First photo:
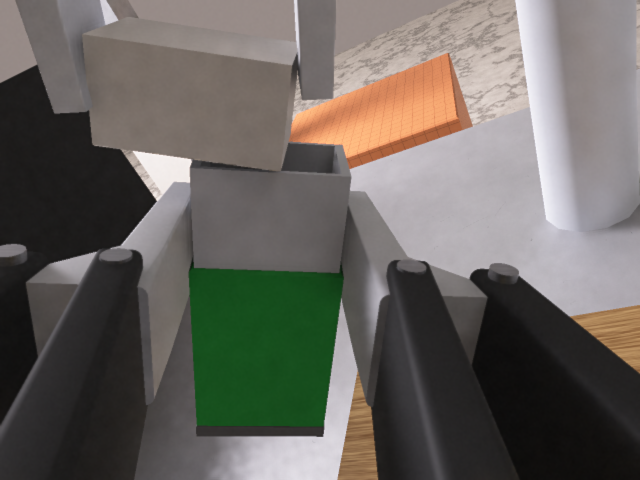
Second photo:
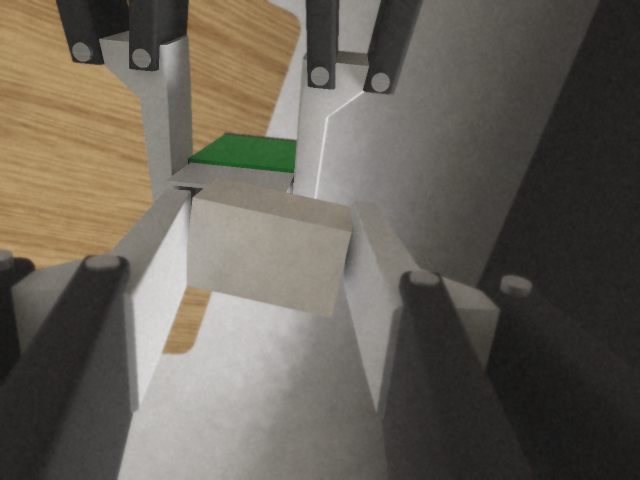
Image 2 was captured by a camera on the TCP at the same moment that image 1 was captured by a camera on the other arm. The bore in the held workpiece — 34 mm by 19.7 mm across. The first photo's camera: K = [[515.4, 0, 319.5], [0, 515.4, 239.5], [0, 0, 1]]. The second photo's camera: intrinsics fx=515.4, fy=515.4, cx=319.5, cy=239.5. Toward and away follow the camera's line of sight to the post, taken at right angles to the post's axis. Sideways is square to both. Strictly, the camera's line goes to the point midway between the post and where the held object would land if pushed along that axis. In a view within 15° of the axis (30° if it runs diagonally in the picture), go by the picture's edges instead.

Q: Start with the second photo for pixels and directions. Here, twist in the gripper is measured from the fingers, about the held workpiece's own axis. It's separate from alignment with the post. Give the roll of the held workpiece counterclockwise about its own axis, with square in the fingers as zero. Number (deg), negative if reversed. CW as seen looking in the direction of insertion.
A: -6

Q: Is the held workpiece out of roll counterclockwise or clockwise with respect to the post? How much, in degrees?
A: clockwise, 6°

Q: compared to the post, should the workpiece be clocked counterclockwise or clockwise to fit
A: counterclockwise

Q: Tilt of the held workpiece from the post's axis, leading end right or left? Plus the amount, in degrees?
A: right, 3°

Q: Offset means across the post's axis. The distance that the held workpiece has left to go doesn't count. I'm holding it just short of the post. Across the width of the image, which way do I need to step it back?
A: To the left.
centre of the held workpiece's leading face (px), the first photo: [200, 139]
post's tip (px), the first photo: [272, 155]
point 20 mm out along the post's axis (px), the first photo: [276, 59]
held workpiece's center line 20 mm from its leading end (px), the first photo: [202, 40]
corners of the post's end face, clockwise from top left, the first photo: [201, 136], [342, 144], [351, 176], [189, 167]
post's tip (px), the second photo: [224, 218]
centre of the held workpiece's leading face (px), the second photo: [279, 231]
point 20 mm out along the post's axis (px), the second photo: [205, 244]
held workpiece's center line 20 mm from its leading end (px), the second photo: [264, 258]
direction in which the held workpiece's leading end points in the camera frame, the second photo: [0.10, -0.34, 0.94]
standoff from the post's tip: 2.1 mm
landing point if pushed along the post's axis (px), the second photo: [280, 228]
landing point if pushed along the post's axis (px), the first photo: [201, 149]

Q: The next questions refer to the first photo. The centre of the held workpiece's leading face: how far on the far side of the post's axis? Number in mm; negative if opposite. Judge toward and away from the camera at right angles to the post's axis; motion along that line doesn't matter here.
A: 2.2

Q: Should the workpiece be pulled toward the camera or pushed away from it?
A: pulled
